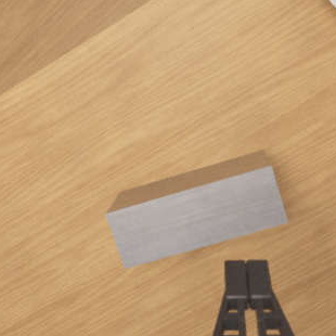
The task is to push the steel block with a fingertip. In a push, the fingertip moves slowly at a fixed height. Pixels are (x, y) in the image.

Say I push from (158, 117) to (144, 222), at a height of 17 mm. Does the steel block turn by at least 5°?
Yes

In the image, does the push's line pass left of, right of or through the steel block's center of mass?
Left of it

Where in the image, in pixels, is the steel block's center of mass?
(198, 206)
